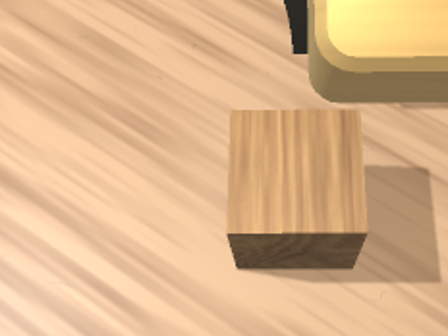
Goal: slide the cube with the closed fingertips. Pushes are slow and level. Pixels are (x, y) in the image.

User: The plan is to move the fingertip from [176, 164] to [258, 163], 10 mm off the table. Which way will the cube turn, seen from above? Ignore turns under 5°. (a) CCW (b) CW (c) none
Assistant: b

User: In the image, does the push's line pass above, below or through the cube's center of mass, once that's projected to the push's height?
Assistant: Above it

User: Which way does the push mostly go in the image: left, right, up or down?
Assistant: right
